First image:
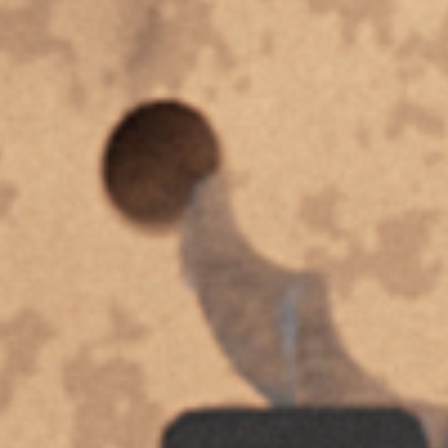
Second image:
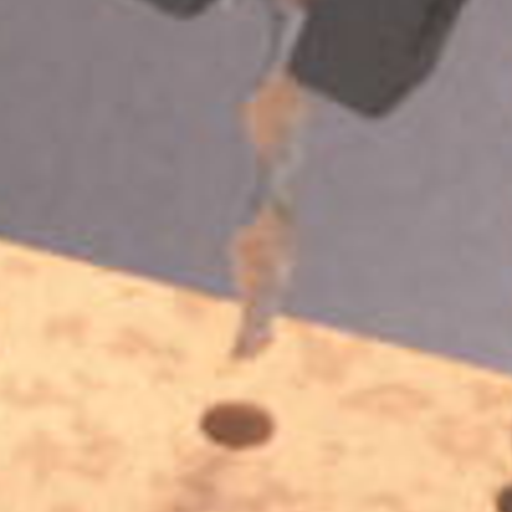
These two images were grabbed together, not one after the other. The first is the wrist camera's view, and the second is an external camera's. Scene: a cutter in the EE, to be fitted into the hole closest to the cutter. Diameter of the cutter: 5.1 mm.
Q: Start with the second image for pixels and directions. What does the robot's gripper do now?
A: It's lined up and straight, so guide it straight in.
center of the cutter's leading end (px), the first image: (205, 232)
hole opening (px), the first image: (163, 164)
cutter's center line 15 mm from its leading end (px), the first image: (325, 373)
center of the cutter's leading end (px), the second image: (251, 345)
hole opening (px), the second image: (237, 423)
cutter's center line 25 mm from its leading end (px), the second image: (282, 74)
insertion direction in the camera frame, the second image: [0.03, 0.70, 0.71]
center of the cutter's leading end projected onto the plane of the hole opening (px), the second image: (243, 420)
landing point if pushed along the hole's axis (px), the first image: (158, 177)
